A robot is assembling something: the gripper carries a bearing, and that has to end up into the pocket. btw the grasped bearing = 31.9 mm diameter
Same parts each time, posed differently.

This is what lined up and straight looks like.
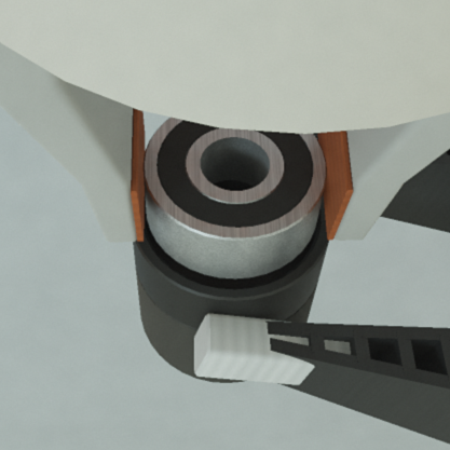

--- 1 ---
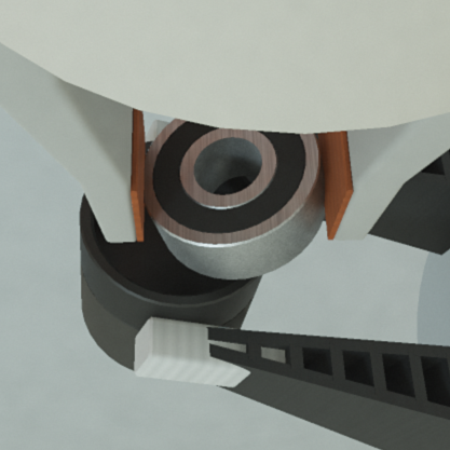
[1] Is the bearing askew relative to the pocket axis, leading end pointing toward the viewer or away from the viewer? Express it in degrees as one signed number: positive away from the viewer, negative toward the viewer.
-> +5
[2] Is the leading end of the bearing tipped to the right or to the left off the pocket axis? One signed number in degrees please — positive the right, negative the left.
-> +20
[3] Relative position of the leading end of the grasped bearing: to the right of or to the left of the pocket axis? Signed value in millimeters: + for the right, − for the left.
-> +10.7
